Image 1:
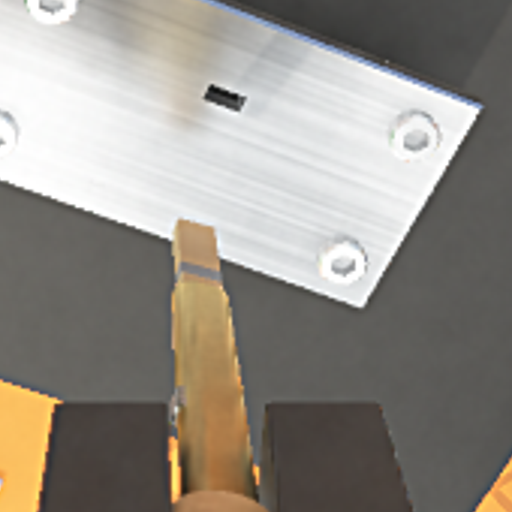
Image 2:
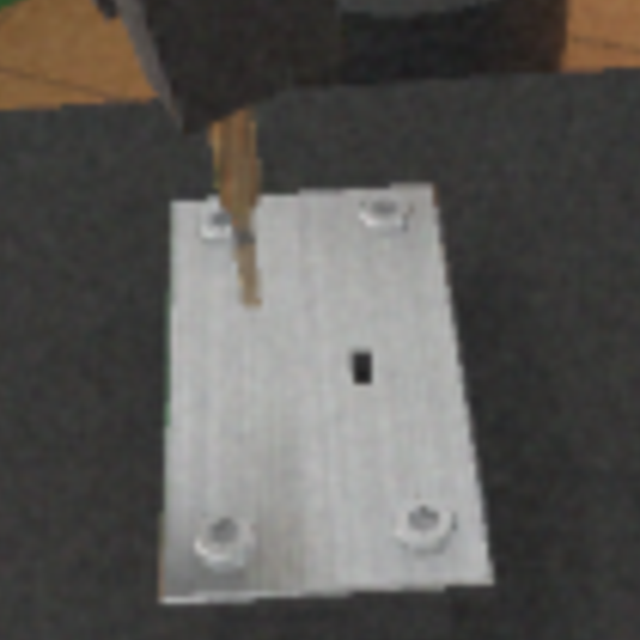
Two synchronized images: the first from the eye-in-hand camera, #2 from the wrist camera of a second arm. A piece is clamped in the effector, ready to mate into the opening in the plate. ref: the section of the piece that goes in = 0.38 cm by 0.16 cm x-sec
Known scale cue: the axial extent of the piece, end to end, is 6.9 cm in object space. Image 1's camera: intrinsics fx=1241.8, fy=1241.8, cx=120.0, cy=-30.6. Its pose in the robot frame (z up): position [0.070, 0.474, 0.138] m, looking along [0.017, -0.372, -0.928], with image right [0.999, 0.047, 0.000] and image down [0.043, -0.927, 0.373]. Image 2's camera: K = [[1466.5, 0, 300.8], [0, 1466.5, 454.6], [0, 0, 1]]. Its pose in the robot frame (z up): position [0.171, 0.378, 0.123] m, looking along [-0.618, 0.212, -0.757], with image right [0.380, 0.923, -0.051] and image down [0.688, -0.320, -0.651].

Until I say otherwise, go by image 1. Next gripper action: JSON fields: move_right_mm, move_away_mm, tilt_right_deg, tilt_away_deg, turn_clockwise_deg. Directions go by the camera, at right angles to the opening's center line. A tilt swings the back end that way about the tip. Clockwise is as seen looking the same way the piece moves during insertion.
{"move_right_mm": 4.8, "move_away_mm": -8.3, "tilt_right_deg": 0, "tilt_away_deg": 0, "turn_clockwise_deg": 5}
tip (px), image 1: (193, 228)
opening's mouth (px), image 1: (224, 98)
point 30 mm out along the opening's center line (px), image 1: (254, 273)
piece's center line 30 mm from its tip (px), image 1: (215, 454)
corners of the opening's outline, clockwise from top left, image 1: (210, 83), (246, 97), (239, 112), (202, 99)
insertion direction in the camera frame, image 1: [0.00, -0.37, 0.93]
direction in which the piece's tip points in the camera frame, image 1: [0.00, -0.37, 0.93]
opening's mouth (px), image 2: (361, 366)
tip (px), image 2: (249, 293)
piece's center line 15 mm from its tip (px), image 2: (235, 155)
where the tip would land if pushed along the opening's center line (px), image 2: (258, 374)
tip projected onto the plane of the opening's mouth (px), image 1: (188, 173)
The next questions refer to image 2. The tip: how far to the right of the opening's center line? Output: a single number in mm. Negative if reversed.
-9.6
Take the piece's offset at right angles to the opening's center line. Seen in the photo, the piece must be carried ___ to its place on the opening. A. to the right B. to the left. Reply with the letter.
A
